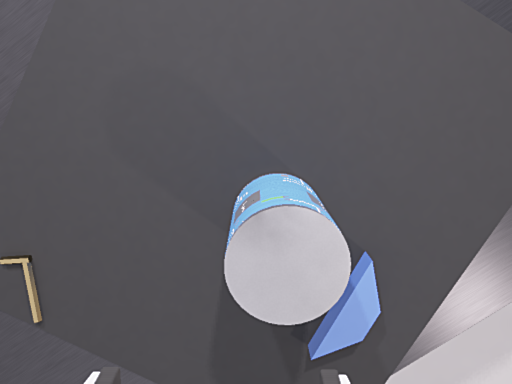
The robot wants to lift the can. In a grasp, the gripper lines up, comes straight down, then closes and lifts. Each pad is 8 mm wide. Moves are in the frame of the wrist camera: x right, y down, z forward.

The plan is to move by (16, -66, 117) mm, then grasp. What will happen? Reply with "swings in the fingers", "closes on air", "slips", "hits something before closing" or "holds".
hits something before closing
